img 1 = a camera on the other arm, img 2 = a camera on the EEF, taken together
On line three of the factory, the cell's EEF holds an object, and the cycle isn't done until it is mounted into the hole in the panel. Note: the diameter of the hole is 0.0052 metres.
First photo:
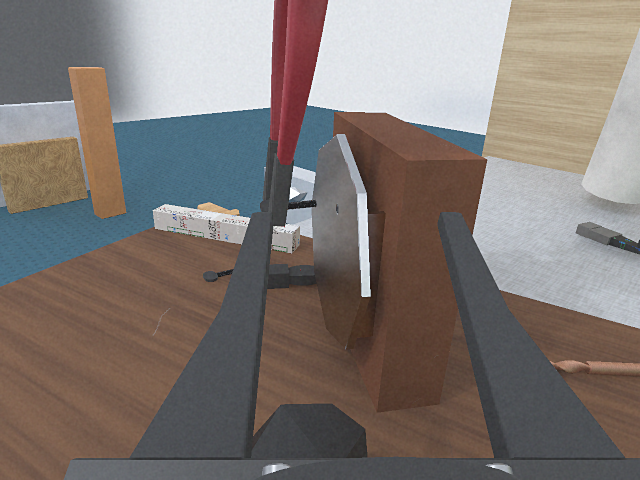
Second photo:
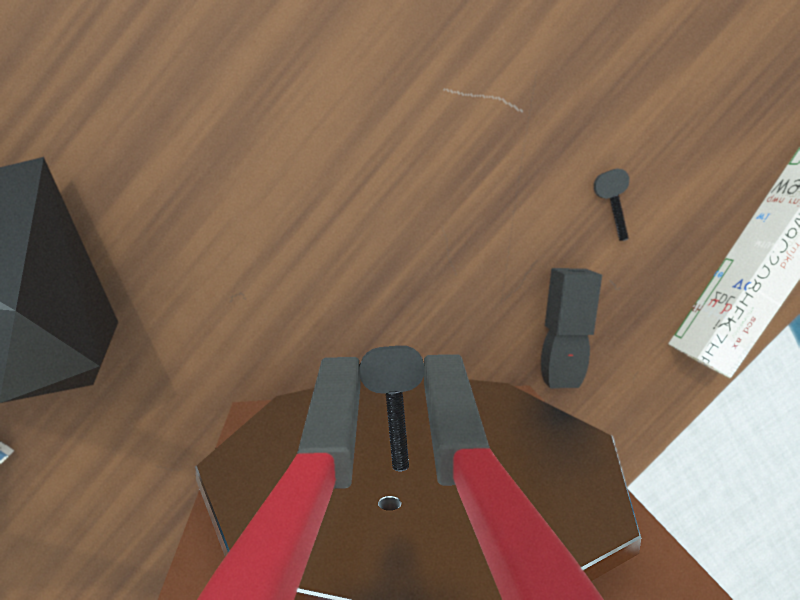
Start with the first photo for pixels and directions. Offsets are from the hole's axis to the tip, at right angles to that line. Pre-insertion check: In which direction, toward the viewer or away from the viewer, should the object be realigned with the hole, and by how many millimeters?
Toward the viewer, 1.2 mm
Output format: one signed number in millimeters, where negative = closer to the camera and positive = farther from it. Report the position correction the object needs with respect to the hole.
-1.2
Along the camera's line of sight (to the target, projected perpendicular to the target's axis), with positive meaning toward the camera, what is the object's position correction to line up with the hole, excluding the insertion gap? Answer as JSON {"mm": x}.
{"mm": 1.2}
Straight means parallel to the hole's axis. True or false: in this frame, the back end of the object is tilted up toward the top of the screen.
False
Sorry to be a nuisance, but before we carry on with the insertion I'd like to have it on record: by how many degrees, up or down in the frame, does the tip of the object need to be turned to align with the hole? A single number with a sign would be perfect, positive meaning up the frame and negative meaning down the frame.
-4°
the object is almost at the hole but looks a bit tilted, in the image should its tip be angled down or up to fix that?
its tip should be angled down.
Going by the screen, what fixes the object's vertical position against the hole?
Bring it lower
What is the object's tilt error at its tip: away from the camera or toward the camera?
The tip is off by 4° away from the camera.
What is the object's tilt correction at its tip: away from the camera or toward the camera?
The tip needs 4° toward the camera.
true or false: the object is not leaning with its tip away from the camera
false
